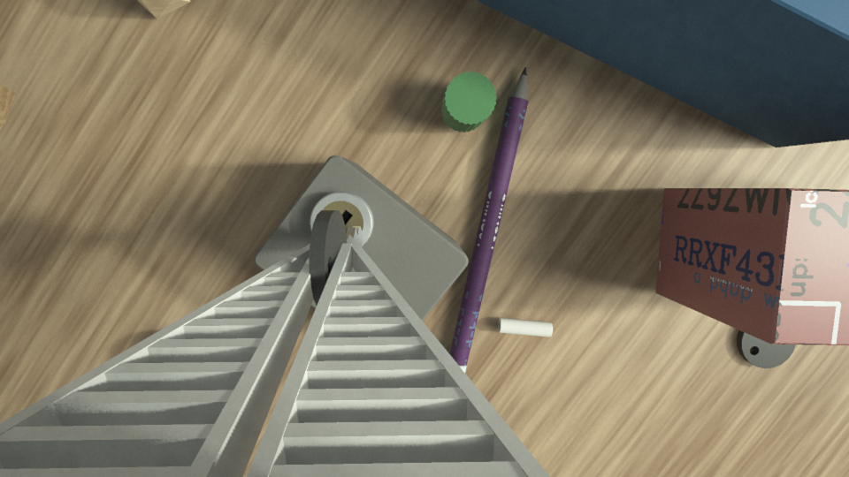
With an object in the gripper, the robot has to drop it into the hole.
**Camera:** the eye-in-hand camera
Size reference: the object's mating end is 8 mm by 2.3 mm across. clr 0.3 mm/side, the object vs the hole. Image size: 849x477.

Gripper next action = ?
Tilt the object's back end 3° right and 3° toward the top of the picture, pivoting on its leading end. Twist it 38° clockwise, as seen from its back end. Move the object 0.54 cm left and 0.38 cm toward the top of the picture. Then slide it straight in.
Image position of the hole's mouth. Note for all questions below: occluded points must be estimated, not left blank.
(341, 223)
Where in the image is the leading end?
(358, 235)
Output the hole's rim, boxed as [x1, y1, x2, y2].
[328, 209, 353, 237]
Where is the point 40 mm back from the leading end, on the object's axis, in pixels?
(326, 262)
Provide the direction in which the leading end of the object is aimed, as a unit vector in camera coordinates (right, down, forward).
[0.04, -0.16, 0.99]
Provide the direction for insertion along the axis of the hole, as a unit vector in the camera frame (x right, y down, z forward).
[-0.02, -0.11, 0.99]
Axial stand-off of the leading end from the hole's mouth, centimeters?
Can't tell exactly when looking along the axis: about 0.00 to 0.60 cm. A side view would settle it.
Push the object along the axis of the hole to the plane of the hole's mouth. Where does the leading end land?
(358, 235)
